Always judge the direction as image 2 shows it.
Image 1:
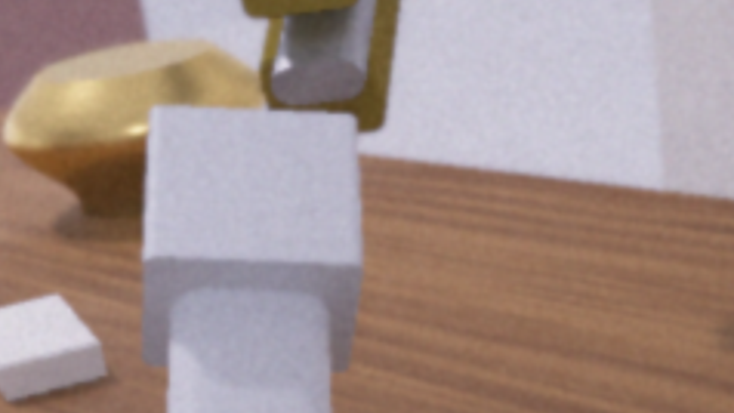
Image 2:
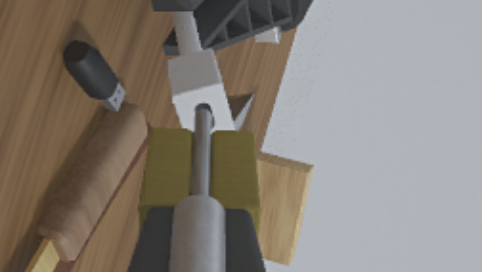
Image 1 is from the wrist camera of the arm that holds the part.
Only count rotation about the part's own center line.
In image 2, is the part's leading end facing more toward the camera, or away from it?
Toward

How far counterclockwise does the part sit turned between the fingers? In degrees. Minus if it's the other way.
3
